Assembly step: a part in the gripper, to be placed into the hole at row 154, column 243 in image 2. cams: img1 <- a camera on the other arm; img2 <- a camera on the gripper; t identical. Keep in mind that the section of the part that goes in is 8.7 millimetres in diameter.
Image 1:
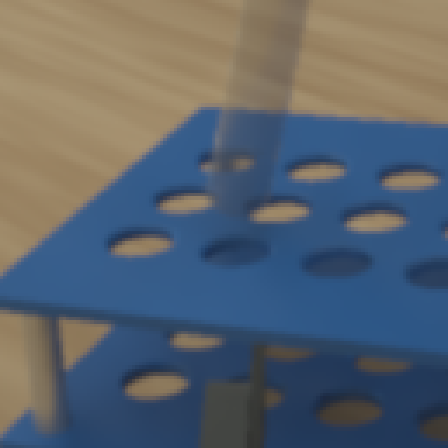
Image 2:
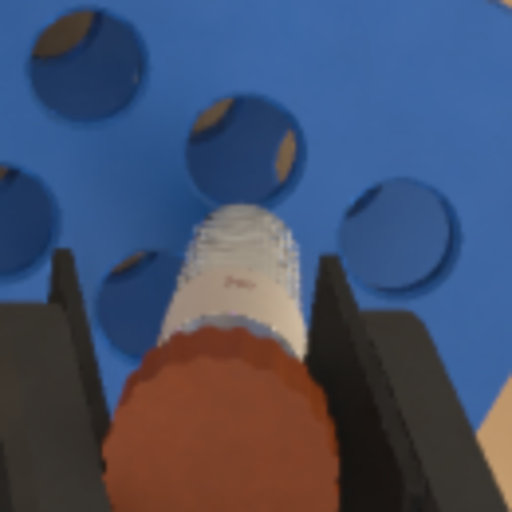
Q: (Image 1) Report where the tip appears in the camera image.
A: (235, 201)
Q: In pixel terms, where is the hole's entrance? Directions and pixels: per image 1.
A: (237, 249)
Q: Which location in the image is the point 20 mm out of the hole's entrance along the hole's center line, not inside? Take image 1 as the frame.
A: (224, 111)
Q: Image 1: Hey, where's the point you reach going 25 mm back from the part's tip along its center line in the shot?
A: (267, 45)
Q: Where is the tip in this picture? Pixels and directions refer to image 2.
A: (243, 258)
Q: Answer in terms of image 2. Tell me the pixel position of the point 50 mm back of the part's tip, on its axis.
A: (232, 353)
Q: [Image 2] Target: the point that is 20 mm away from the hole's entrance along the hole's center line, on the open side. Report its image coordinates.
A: (307, 229)
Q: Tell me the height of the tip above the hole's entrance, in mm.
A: 3.8 mm
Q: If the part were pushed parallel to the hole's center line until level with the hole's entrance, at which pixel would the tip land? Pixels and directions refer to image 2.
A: (232, 243)
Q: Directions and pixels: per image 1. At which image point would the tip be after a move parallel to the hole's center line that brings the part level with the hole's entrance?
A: (238, 226)
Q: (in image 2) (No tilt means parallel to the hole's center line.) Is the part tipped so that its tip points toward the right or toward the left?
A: Its tip points toward the right.
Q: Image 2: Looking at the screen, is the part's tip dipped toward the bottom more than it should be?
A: Yes
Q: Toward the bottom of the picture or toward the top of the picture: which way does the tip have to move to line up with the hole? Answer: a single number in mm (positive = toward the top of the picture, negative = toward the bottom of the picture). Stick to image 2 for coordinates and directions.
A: 7.3
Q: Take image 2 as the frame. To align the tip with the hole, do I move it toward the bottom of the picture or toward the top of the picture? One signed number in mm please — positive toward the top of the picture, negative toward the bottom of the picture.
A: 7.3
